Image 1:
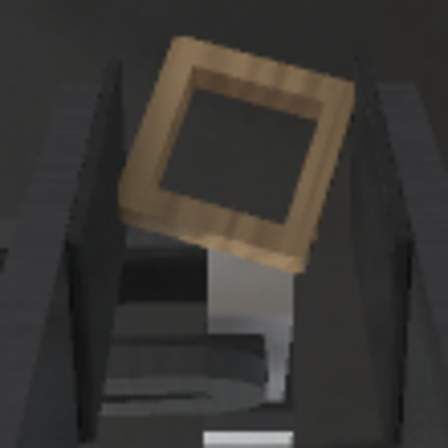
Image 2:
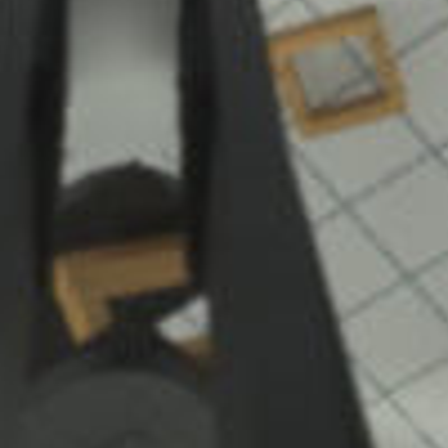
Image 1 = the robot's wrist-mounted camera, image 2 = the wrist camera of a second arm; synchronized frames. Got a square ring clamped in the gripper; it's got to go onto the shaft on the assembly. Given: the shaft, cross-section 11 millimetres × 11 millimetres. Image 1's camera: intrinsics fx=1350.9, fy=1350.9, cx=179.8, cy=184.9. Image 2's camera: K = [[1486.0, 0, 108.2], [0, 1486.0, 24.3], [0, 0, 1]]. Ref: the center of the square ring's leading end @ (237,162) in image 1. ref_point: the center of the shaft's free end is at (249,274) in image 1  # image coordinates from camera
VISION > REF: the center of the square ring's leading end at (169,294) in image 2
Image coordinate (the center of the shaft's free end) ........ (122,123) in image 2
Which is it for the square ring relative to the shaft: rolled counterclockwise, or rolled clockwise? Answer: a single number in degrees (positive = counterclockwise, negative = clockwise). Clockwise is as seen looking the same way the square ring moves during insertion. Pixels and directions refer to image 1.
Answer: -18
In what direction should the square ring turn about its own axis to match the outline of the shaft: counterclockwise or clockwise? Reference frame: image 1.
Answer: counterclockwise
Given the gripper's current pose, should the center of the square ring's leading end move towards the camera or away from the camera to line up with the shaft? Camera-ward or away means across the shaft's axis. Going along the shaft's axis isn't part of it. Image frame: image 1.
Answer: towards
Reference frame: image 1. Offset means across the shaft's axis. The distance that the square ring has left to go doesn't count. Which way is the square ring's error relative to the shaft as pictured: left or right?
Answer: Left
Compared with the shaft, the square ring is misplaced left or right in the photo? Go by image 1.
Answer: Left
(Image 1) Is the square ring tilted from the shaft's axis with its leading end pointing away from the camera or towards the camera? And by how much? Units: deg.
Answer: 0°
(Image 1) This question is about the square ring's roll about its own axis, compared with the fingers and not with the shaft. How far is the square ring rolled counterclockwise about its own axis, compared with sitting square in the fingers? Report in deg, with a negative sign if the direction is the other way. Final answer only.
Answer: -18
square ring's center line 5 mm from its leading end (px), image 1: (237,144)
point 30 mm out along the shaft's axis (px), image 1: (251,186)
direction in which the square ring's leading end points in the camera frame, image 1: [0.04, 0.38, 0.92]
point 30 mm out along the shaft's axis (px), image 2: (119,331)
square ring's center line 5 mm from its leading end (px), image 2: (168,327)
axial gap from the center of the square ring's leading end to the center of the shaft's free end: 23 mm
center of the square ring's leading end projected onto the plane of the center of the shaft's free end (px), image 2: (175,131)
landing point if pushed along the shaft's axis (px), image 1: (238,232)
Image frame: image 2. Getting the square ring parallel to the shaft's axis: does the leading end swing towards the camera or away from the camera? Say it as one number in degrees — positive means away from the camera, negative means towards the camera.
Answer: 0
